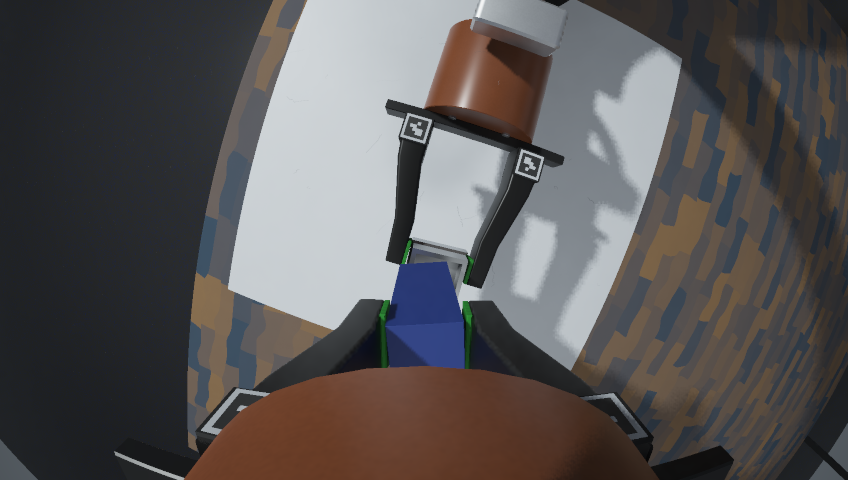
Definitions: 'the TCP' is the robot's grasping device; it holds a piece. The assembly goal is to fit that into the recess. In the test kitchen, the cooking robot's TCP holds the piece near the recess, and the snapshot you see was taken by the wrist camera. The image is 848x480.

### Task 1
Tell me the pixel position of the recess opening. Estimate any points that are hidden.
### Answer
(435, 275)

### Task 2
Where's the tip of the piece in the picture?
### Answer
(424, 279)

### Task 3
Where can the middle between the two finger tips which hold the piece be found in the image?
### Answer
(425, 328)

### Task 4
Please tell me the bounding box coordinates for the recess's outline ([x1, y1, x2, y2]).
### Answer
[408, 253, 462, 297]

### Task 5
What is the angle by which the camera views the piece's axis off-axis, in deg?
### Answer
16°

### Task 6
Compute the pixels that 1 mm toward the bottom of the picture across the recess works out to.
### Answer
1.7

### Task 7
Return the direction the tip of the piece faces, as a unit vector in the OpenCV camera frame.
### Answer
[-0.01, -0.17, 0.99]

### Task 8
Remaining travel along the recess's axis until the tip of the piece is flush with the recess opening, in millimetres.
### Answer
Can't tell exactly from nearly end-on: probably 7 to 29 mm. A look from the side would settle it.

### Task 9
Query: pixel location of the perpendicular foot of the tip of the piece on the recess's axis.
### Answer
(435, 280)

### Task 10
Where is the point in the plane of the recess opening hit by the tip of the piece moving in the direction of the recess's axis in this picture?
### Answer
(424, 273)

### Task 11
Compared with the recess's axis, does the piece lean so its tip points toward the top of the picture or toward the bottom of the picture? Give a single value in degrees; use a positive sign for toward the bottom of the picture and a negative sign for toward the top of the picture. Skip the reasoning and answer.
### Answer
-1

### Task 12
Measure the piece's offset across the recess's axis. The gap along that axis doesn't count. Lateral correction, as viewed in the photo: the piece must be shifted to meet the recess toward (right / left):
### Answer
Right

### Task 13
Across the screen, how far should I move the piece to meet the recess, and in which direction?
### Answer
6.3 mm to the right

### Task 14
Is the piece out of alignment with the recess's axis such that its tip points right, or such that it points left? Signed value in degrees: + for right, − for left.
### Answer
-1

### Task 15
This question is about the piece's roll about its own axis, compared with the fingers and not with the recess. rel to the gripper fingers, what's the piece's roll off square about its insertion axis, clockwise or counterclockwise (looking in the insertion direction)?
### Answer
counterclockwise

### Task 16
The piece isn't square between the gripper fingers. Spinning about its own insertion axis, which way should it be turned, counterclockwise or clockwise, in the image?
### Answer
clockwise

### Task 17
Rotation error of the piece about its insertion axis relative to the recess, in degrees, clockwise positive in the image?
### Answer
-17

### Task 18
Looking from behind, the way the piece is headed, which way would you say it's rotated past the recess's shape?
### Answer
Counterclockwise.

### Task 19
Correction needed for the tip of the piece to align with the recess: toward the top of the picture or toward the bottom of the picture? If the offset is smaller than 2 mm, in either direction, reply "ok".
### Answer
ok

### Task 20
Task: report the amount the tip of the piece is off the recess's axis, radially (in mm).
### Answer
6.4 mm
